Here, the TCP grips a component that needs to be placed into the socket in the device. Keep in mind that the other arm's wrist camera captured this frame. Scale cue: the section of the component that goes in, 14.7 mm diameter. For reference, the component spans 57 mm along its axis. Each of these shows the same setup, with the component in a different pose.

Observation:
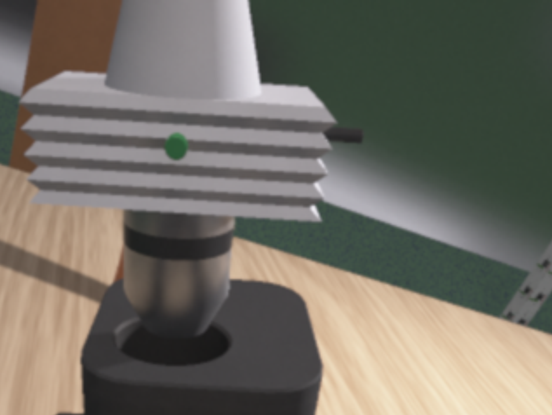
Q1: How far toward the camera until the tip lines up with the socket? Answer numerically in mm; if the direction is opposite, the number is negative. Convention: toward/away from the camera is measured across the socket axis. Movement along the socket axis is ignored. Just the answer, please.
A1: 0.2
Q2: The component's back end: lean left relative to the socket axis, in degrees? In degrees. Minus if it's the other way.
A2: 0
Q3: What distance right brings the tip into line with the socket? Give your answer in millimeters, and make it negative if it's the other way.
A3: -0.3
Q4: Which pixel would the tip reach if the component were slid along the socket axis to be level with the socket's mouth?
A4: [174, 336]

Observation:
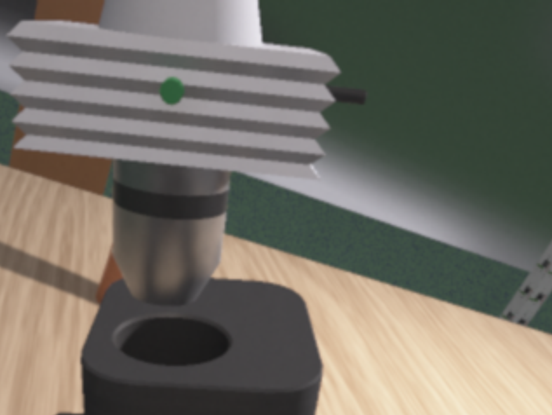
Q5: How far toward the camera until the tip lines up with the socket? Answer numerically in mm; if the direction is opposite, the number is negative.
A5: -1.0
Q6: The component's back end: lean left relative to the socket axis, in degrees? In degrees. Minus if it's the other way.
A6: -2
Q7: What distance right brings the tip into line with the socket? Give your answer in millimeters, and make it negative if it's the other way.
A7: 1.4
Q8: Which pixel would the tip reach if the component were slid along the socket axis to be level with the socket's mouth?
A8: [163, 340]

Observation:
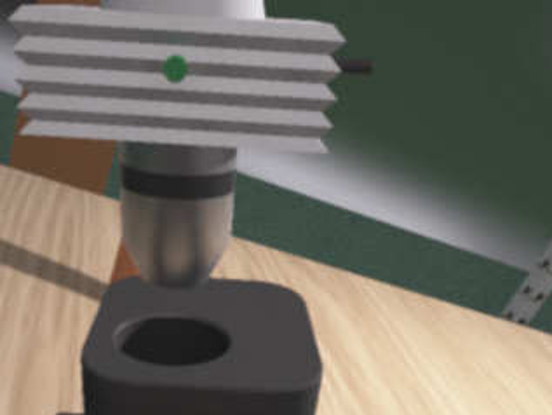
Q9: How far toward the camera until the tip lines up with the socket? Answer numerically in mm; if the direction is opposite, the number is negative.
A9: 0.0
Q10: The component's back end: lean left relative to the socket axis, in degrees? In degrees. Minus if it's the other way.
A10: 0
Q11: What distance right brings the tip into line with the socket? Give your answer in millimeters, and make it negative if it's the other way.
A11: 0.0
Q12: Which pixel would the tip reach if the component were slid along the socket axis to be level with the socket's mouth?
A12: [172, 337]

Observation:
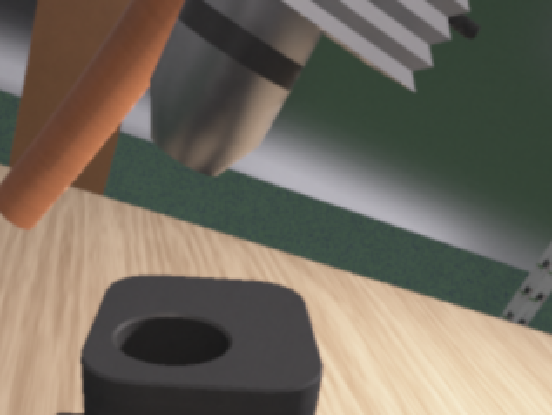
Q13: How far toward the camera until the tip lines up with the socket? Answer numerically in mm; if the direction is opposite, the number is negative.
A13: -2.2
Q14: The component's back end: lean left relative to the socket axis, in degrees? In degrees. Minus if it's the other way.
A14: -26
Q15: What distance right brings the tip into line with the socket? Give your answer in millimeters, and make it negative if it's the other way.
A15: -0.8
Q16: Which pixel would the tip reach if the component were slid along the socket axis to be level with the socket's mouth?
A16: [177, 344]

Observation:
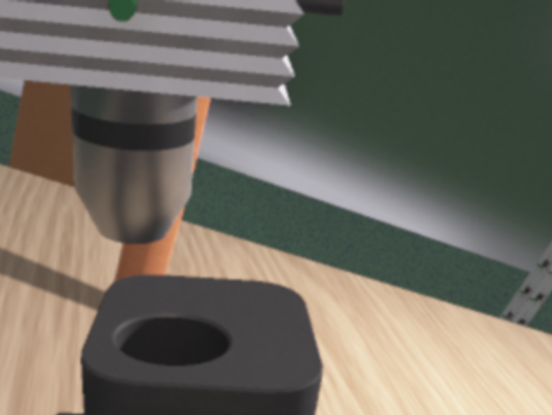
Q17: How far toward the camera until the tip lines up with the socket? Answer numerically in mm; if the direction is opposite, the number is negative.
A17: -0.3
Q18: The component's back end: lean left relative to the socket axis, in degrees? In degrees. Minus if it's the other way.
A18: -1
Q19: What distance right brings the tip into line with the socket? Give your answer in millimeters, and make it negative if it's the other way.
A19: 5.7
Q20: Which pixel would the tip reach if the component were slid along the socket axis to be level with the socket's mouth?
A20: [133, 337]

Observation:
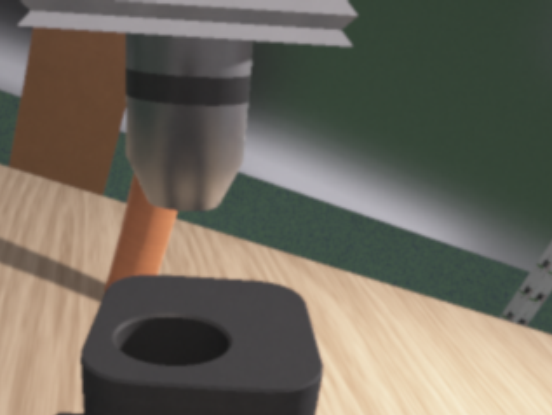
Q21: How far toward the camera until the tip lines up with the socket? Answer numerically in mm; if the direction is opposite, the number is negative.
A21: 0.0
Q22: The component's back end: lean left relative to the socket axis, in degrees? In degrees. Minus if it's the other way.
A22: 0
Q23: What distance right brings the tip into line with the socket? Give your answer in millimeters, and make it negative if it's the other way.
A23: -0.9
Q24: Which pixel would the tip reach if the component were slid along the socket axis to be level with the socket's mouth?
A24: [178, 337]

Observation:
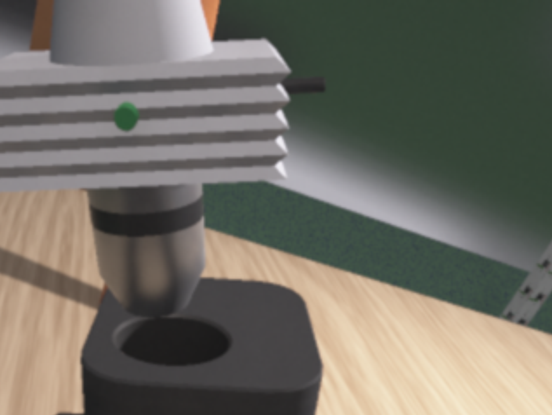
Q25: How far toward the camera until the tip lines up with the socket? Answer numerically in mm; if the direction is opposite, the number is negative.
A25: -0.1
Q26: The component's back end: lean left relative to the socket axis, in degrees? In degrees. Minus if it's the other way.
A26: 6
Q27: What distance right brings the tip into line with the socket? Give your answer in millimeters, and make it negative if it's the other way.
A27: 2.6
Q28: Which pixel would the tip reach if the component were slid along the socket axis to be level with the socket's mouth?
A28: [155, 337]

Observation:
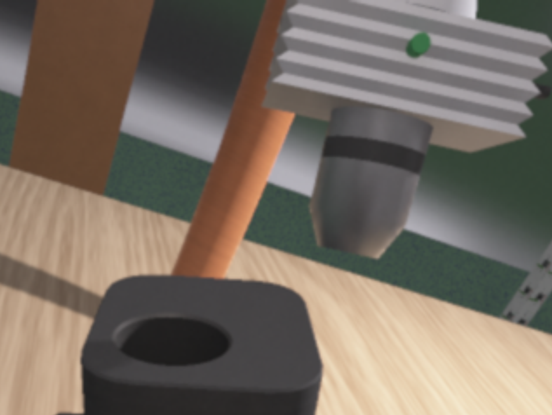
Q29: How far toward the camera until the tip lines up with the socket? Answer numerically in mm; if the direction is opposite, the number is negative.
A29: 13.8
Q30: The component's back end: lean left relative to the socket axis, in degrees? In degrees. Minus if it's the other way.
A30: -6
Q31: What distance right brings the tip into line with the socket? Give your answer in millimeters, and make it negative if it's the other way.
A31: -24.7
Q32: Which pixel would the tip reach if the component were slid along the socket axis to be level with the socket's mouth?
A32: [335, 316]
